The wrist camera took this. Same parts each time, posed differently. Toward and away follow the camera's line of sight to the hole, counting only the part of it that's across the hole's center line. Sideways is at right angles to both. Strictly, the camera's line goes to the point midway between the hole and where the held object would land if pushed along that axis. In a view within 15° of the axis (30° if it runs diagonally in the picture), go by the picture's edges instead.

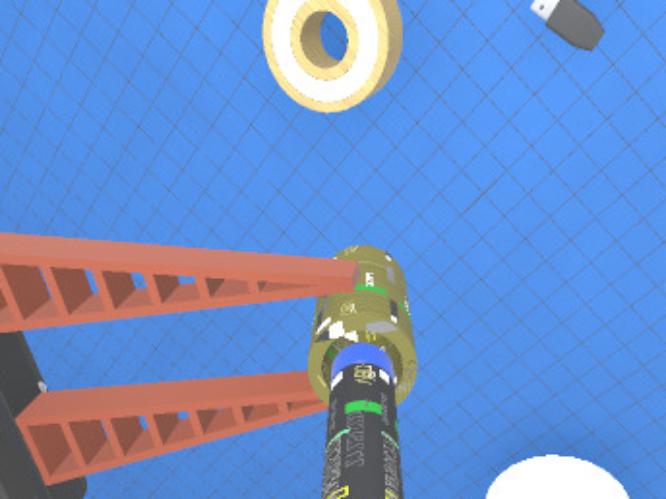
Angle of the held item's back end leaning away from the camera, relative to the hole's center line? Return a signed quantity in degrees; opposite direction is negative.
0
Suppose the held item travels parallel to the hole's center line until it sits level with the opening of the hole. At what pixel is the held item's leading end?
(362, 368)

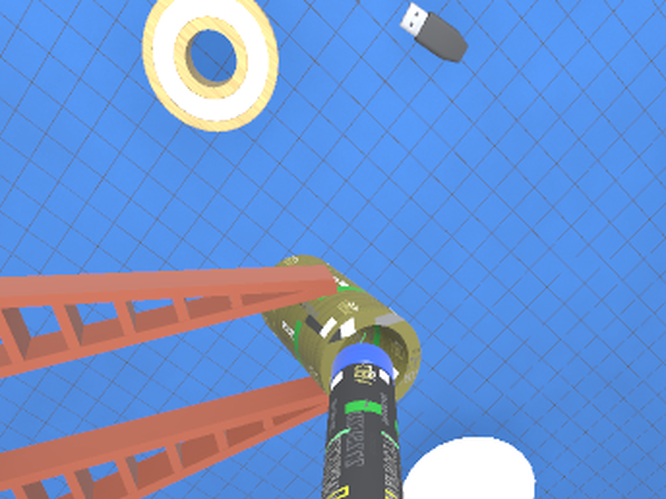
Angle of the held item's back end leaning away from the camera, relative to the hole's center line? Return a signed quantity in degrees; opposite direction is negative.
-13
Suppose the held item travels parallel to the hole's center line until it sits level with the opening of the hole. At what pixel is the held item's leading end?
(358, 366)
